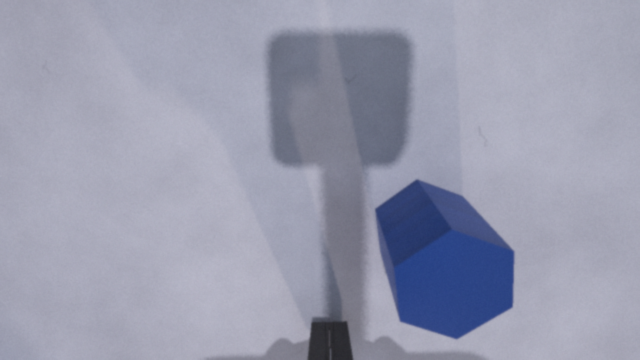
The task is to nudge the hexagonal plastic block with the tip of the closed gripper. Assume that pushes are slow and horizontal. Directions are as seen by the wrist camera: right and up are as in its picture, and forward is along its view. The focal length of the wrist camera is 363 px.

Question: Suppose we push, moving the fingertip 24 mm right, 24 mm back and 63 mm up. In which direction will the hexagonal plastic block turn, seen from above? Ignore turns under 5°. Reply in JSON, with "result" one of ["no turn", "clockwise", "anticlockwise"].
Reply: {"result": "clockwise"}

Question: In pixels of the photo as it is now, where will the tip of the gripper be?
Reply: [395, 194]

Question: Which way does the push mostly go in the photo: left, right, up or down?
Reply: up

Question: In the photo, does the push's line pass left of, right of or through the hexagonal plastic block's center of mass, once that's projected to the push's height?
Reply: Left of it
